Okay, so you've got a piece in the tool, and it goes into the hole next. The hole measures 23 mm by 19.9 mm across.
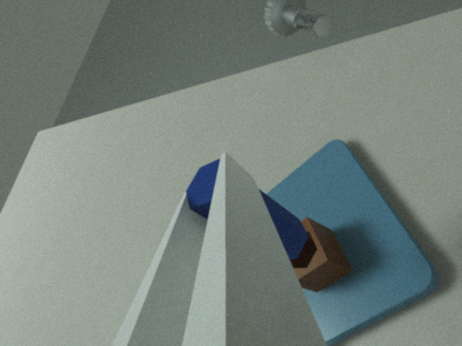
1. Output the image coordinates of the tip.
(288, 240)
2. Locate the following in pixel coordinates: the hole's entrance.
(299, 249)
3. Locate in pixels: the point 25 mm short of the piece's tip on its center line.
(252, 216)
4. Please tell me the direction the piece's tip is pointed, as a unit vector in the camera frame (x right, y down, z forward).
[0.68, 0.49, 0.54]
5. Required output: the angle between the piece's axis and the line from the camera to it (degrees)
44
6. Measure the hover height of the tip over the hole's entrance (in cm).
3.2
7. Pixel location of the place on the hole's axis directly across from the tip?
(260, 233)
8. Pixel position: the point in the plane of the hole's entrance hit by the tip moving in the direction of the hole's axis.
(326, 256)
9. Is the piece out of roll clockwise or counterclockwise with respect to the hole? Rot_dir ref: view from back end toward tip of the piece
counterclockwise
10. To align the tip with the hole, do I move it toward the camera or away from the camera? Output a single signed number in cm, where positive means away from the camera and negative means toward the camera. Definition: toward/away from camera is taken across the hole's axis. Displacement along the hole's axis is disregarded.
1.7
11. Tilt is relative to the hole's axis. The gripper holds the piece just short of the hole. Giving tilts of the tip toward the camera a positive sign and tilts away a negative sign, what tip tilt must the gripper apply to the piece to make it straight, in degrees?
-3°
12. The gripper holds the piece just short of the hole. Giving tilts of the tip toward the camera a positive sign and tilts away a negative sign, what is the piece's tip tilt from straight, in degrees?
+3°
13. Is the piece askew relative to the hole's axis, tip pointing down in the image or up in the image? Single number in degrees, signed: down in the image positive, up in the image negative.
8
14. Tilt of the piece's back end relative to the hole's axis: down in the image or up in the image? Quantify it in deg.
8° up
